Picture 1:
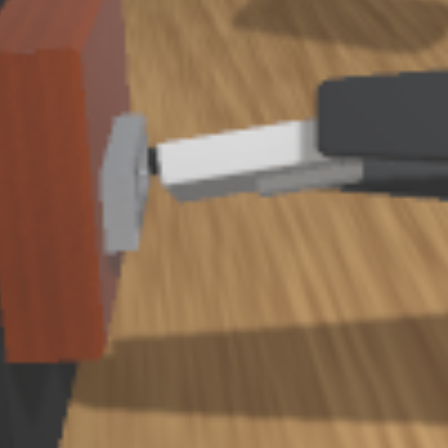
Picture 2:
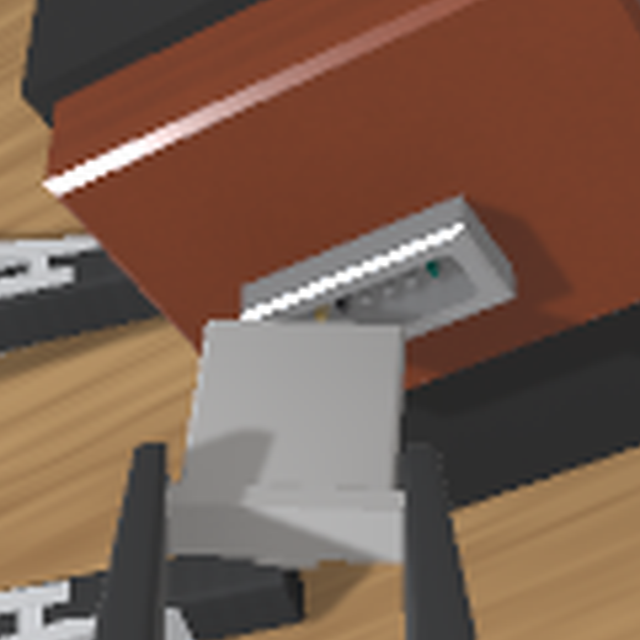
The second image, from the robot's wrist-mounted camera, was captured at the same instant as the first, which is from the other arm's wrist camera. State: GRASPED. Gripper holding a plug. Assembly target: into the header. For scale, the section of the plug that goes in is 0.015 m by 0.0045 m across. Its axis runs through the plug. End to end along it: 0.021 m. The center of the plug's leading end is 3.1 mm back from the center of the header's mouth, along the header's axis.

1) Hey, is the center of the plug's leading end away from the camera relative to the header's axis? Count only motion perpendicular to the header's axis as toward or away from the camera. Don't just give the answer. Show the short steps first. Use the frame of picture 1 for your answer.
Picture 1: leading end at (166, 175), header at (142, 179)
Picture 2: leading end at (306, 342), header at (376, 310)
Let g be the gap along the axis, d the offset away from picture 1's camera, and s the offset downward in picture 1
s ≈ -0.4 mm
In picture 1 it looks 2.6 mm out along the axis: 1.0 g + 0.09 d = 2.6
In picture 2 it looks -5.3 mm across the axis (right is positive): 0.99 d + 0.14 s = -5.3
Solving: g = 3.1 mm, d = -5.3 mm
Answer: no
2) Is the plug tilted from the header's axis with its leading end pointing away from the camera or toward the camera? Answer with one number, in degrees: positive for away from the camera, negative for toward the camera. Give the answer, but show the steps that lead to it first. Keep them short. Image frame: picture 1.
If it were straight, the plug would be seen about 86° from end-on
It's seen about 84° from end-on
Its back end leans 86 - 84 = 2° toward the camera, so its leading end points away from the camera
Answer: 2
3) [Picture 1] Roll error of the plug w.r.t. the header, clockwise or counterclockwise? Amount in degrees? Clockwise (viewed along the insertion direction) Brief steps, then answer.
Across its leading end, its midline runs from (163, 154) to (169, 196)
Matched to the header, that would run from (162, 155) to (170, 194)
So it's rolled about 30° clockwise
Answer: 30° clockwise
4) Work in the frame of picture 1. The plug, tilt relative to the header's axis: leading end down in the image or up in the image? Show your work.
Leading end at (166, 175)
10 mm back along its center line: (259, 160)
If it were straight, that would be at (260, 171)
The difference has a component of 11.5 px up in the image
At about 9.41 px/mm, that's 11.5 / 9.41 = 1.2 mm
Its back end leans asin(1.2 / 10) = 7° that way, so its leading end points down in the image
Answer: down
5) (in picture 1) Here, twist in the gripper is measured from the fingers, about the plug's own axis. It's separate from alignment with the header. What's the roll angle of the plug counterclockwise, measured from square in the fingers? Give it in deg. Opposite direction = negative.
2
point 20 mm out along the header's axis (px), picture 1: (323, 172)
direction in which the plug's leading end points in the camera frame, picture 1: [-0.98, 0.16, 0.10]
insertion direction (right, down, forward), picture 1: [-1.00, 0.04, 0.07]
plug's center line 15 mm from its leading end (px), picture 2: (290, 477)
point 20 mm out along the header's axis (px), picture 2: (375, 511)
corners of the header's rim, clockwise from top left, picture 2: (272, 325), (451, 252), (482, 294), (306, 364)
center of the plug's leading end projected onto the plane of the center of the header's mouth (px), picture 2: (307, 314)
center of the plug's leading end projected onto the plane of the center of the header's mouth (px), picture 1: (138, 176)
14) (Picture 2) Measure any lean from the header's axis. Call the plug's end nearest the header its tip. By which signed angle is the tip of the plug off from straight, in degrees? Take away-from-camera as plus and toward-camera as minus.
+7°
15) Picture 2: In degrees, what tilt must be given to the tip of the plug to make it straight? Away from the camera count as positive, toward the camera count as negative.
-7°
